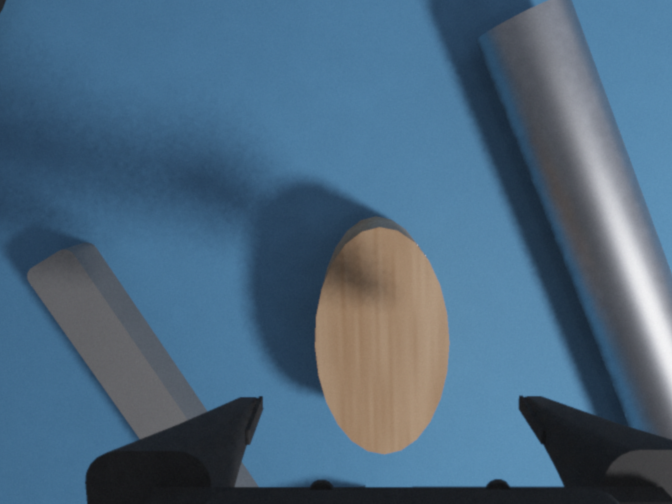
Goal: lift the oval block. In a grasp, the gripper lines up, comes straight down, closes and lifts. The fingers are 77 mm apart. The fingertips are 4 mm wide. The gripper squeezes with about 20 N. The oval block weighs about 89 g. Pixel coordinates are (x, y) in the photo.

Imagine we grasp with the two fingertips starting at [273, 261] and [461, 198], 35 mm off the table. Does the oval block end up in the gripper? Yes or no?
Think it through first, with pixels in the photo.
Way in: clear.
The fingers overlap it by 3 mm from their tips.
They meet a corner or a slope.
That's too steep for friction to hold.
Answer: No
